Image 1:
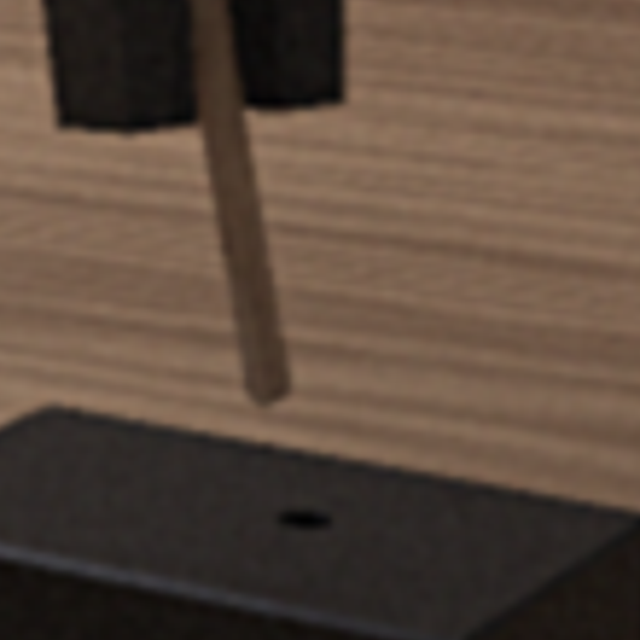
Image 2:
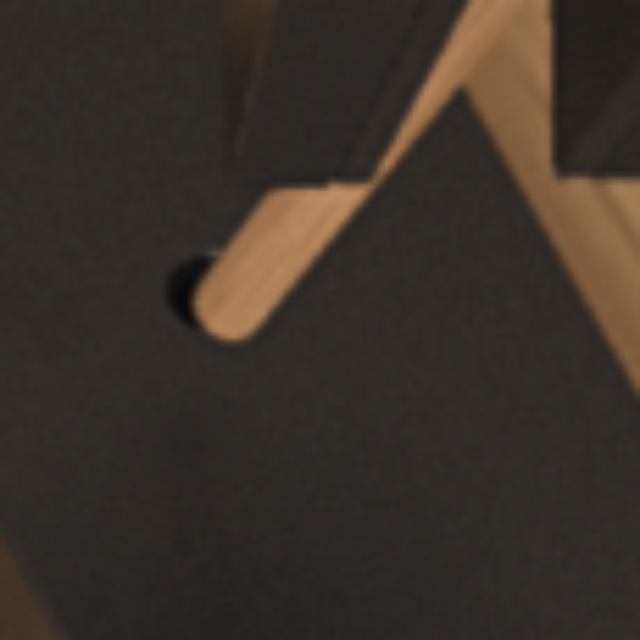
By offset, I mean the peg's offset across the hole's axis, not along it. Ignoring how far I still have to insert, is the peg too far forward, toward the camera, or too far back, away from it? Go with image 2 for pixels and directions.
It's too far forward.
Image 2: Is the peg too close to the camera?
Yes.
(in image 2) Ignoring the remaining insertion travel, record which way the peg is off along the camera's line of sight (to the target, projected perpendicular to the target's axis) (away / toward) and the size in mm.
Toward, 6 mm
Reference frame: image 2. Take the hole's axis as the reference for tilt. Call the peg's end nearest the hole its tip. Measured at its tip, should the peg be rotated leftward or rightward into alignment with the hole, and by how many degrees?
Rightward, 11°
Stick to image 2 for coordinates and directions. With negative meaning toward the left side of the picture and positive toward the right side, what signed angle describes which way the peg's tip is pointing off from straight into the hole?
-11°
